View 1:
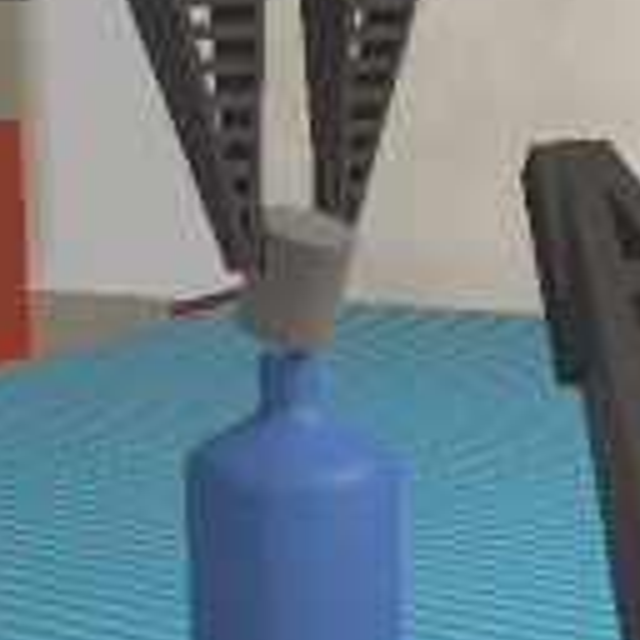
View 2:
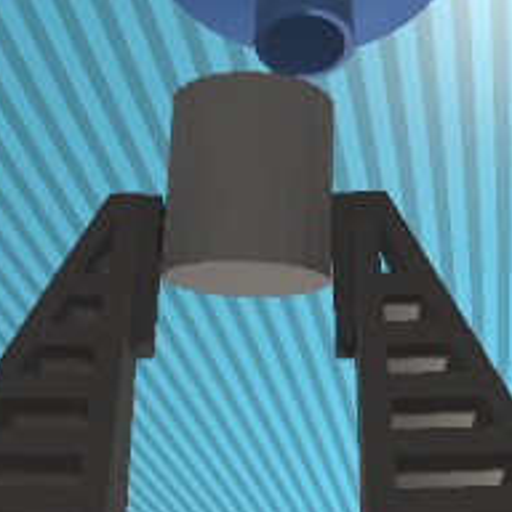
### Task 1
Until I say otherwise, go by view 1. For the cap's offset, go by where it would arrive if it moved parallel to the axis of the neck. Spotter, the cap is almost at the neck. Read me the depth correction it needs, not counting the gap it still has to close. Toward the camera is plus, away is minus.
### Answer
-7.3 mm
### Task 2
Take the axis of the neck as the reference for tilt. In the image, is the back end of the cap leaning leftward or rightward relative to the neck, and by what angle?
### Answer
Rightward, 14.6°
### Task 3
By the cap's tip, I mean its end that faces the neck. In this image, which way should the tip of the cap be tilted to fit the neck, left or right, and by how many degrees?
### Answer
Right, 14.6 degrees
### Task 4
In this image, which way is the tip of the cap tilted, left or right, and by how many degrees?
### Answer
Left, 14.6 degrees
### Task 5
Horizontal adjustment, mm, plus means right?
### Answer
1.1 mm
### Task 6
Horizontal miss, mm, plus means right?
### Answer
-1.1 mm
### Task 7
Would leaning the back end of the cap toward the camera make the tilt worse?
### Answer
Yes
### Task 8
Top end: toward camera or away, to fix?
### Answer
away
